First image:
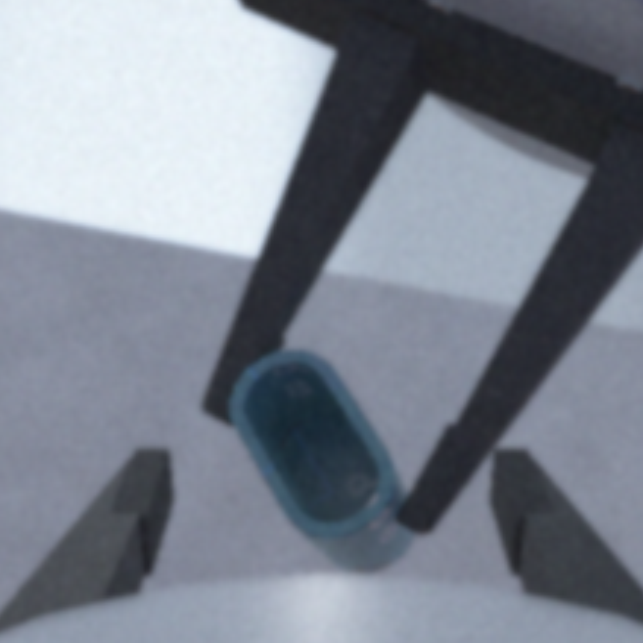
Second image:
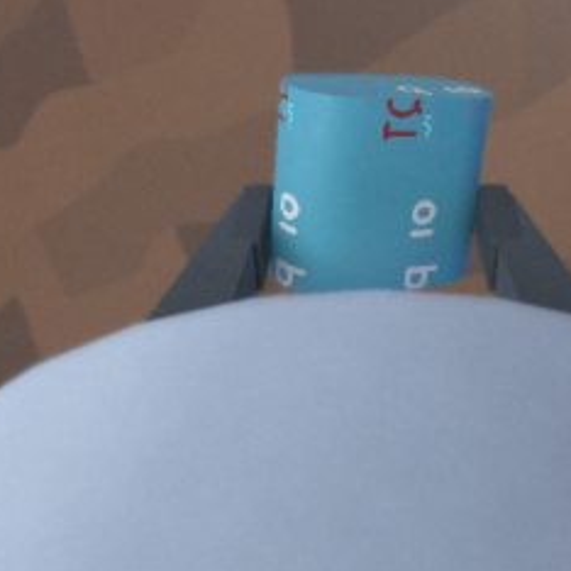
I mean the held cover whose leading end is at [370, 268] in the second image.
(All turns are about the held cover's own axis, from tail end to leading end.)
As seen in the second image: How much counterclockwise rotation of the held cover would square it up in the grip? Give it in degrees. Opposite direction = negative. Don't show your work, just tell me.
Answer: -28.1
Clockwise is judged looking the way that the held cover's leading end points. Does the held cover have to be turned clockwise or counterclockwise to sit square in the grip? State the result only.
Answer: Clockwise
